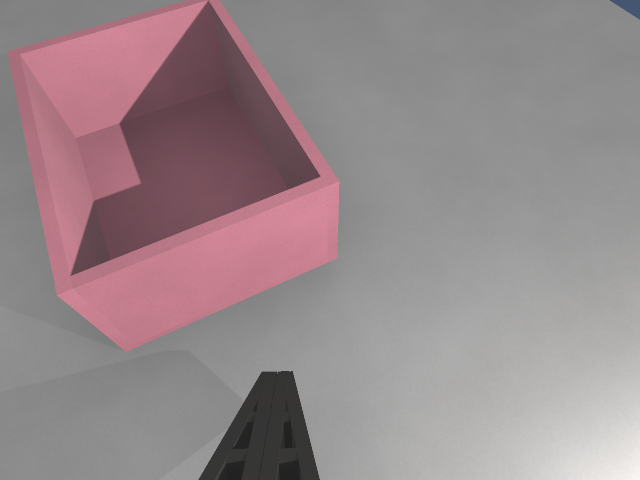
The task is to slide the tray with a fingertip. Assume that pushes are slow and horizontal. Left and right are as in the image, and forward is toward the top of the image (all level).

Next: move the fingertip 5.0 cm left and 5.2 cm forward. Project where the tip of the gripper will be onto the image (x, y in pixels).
[141, 241]

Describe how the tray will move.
It slides, and turns clockwise by about 20° (seen from above).
